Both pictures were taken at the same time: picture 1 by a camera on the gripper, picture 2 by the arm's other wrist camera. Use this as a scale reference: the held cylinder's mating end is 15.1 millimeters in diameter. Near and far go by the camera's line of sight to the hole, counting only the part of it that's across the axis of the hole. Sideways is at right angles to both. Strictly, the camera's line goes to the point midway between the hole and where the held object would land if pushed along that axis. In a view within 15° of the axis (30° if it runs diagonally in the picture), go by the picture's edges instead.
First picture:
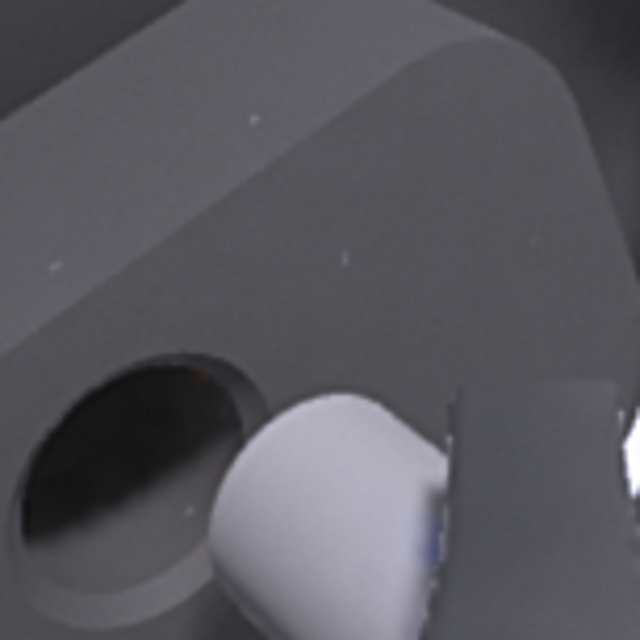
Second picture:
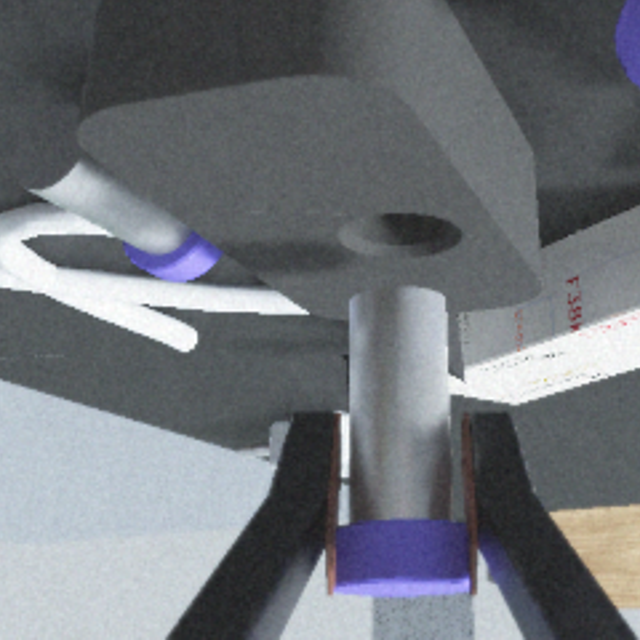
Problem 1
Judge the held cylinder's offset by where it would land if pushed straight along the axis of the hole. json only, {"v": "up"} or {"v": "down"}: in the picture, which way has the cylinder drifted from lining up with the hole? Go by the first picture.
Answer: {"v": "up"}

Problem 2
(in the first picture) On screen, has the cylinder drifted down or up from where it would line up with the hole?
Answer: Up

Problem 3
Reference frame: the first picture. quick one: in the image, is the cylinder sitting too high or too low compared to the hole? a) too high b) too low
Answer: a

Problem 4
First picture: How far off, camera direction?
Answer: 4.5 mm too far from the camera.

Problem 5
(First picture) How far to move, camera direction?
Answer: 4.5 mm toward the camera.
